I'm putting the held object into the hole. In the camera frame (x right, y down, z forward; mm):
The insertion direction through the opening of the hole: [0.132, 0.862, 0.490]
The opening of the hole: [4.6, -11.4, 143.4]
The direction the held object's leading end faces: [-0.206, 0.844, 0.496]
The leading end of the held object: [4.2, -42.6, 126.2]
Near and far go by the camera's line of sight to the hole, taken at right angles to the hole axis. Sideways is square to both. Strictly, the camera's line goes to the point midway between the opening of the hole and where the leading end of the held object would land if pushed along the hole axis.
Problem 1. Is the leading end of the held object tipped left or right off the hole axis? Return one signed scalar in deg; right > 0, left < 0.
-19.5

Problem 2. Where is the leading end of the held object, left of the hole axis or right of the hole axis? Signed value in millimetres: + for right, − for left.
4.2

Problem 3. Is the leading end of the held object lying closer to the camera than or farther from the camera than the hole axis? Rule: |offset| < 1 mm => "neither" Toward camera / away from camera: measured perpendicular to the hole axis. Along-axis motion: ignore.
neither

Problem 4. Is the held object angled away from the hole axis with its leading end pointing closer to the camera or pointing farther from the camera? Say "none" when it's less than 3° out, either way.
none
